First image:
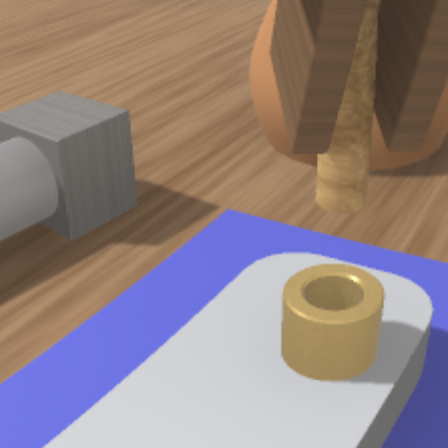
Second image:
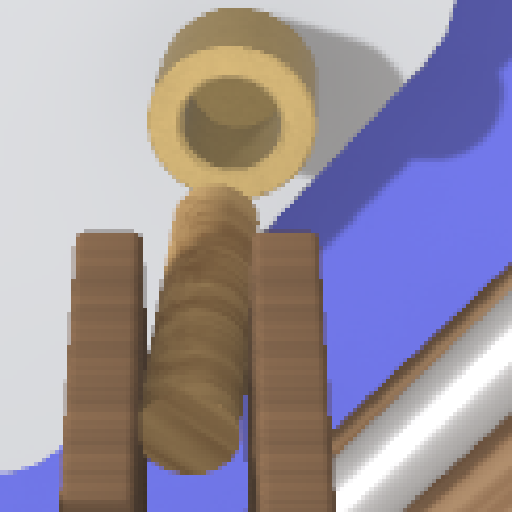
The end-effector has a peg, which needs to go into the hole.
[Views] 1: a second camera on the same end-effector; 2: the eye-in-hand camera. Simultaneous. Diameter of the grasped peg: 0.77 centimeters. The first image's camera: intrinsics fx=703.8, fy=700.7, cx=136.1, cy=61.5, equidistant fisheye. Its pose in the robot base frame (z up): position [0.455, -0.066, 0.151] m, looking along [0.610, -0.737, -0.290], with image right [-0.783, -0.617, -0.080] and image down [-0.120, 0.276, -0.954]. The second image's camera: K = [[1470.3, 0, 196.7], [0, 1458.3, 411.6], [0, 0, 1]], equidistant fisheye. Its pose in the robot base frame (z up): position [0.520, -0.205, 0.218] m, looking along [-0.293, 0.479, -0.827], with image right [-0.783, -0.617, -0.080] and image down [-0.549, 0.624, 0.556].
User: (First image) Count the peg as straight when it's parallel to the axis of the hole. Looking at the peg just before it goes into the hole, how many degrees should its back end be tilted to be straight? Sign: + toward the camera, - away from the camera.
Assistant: -4.0°
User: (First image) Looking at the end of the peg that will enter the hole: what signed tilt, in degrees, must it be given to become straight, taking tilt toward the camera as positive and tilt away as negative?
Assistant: 4.0°
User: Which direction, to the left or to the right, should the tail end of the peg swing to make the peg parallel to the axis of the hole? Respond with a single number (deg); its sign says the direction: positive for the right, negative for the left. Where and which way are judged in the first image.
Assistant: -1.3
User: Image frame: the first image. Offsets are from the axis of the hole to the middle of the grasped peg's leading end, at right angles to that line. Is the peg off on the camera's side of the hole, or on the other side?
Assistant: the camera's side
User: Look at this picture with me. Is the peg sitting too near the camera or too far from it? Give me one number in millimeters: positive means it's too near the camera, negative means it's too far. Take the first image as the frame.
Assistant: +2 mm
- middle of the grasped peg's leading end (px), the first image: [341, 199]
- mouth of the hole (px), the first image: [333, 290]
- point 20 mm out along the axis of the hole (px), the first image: [339, 184]
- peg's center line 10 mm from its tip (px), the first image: [344, 141]
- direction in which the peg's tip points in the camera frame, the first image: [0.08, 0.93, 0.36]
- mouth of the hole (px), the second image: [231, 126]
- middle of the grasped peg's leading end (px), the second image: [216, 221]
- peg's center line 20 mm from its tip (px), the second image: [199, 350]
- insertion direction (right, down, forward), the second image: [0.08, -0.56, 0.83]
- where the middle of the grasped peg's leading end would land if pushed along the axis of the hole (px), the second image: [229, 142]
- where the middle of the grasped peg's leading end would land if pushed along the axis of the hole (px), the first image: [335, 296]
